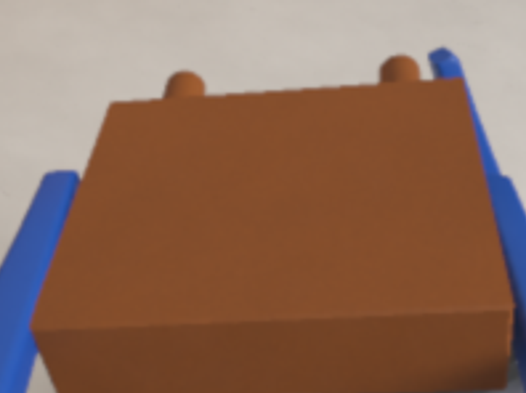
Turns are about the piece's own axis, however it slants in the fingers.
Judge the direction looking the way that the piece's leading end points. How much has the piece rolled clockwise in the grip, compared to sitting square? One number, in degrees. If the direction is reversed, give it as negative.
-7
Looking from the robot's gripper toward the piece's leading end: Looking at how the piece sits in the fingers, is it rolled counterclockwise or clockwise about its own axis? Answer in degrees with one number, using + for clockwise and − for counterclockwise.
-7
